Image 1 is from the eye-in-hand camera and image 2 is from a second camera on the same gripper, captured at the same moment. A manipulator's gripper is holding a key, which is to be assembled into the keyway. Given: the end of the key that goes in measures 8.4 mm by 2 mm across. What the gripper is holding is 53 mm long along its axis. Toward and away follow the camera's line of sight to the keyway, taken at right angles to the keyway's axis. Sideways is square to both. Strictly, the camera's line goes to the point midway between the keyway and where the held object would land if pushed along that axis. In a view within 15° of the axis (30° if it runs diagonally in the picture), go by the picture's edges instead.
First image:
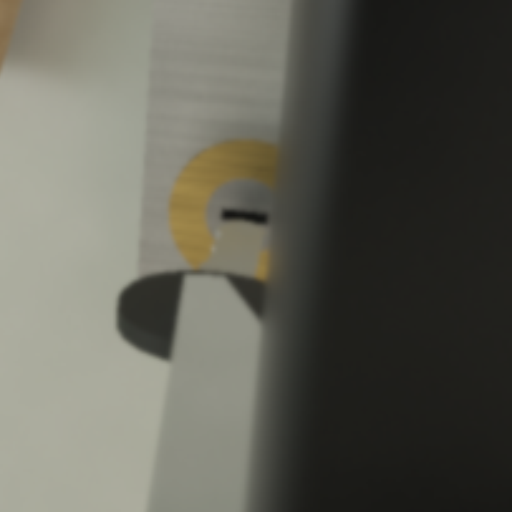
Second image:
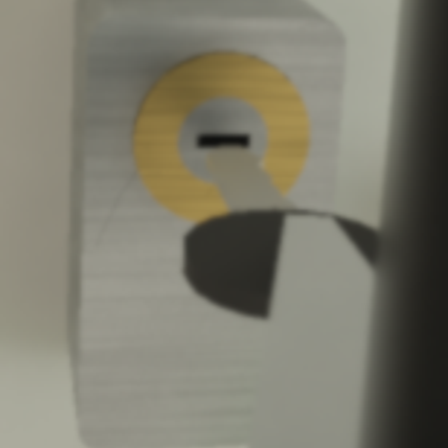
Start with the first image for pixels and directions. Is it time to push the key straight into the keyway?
Yes. It's lined up and straight, so guide it straight in.
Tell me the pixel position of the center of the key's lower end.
(241, 226)
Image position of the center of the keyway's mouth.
(245, 216)
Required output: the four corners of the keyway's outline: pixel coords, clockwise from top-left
(221, 208), (269, 213), (268, 225), (220, 219)
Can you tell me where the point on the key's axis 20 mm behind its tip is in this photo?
(228, 265)
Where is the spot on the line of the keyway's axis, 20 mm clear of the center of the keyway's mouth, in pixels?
(233, 253)
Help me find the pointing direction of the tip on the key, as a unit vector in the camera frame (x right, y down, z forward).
[0.20, -0.23, 0.95]
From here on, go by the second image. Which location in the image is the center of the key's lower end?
(230, 152)
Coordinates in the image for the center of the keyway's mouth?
(223, 141)
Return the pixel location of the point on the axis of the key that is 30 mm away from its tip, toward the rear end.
(274, 228)
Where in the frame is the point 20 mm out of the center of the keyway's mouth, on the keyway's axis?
(248, 185)
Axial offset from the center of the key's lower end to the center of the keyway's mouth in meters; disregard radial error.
0.0057 m
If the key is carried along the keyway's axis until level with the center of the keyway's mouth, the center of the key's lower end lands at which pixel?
(223, 141)
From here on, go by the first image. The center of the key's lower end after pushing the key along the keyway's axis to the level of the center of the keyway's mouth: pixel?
(244, 216)
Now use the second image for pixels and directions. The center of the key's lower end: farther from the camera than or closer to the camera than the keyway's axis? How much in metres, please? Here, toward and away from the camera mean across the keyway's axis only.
0.0000 m
